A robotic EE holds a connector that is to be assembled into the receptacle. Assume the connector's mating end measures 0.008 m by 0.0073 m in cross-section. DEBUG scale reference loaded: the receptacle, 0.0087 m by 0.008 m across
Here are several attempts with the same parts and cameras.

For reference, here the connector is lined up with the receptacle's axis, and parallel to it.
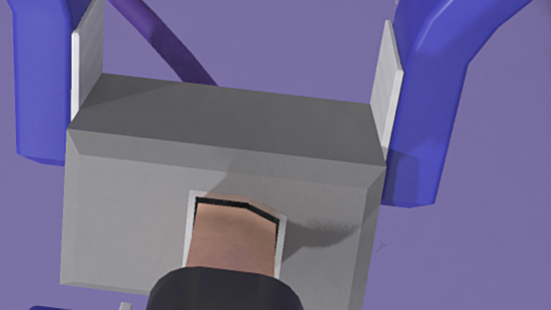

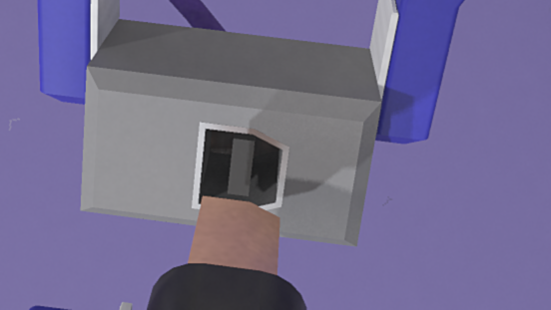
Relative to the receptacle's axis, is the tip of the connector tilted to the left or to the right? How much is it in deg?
0°
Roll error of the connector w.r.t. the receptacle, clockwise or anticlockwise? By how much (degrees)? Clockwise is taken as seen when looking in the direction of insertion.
0°
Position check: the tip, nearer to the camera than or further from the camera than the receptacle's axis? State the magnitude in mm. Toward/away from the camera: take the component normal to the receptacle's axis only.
2.2 mm further
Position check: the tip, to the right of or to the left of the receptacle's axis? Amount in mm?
0.7 mm right
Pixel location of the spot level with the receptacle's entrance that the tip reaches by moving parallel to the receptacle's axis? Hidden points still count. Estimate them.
[244, 191]

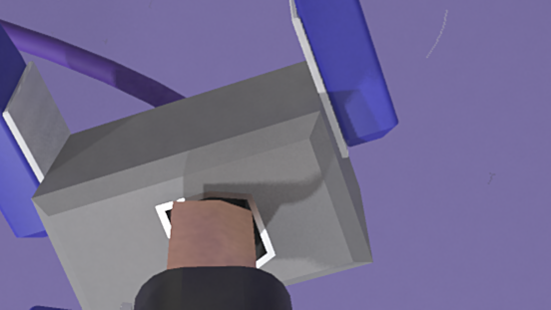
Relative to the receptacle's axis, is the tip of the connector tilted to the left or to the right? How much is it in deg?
5° left
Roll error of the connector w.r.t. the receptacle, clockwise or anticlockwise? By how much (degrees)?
19° clockwise
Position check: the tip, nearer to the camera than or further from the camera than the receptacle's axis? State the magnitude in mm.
1.4 mm nearer
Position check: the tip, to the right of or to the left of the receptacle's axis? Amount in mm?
0.6 mm left
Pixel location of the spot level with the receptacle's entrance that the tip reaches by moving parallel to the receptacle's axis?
[214, 223]

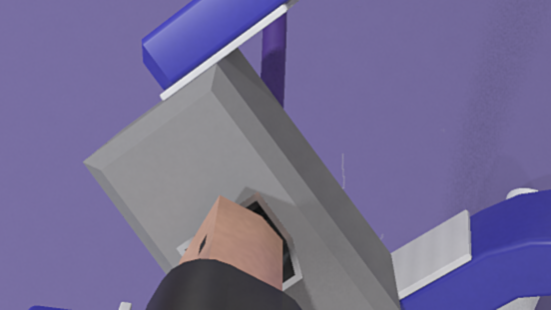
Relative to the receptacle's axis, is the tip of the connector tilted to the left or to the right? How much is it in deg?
7° left
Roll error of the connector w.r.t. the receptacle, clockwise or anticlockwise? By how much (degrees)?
24° anticlockwise
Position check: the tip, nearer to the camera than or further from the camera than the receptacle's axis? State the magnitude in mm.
1.7 mm nearer
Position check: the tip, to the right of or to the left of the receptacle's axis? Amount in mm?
1.4 mm left
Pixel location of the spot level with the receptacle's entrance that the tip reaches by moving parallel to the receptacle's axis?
[236, 237]

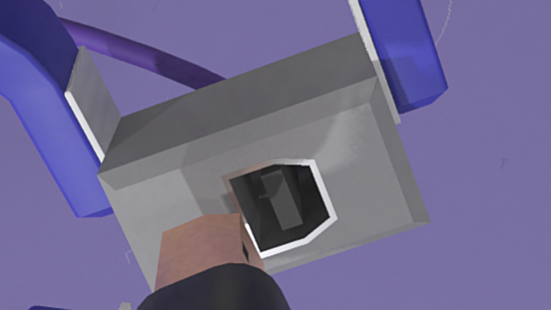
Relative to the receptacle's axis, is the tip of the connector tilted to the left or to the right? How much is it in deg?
2° left
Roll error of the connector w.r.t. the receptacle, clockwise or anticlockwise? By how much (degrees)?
3° anticlockwise
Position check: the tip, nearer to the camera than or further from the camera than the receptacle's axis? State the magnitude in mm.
2.1 mm further
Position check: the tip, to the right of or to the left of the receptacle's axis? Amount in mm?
6.3 mm left
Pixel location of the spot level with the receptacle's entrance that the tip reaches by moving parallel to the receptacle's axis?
[218, 221]

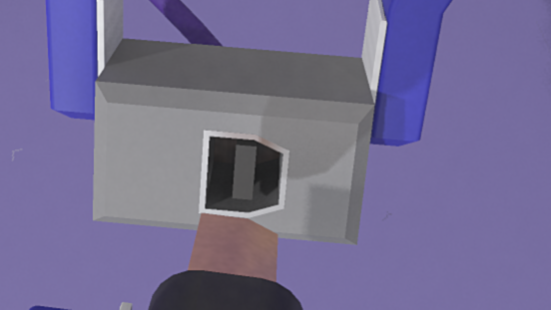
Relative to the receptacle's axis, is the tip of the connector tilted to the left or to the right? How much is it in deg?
1° right
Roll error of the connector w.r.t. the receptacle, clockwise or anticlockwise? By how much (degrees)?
2° clockwise
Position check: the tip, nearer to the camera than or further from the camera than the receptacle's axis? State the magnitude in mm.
1.8 mm further
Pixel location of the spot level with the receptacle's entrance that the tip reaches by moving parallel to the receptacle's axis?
[242, 190]
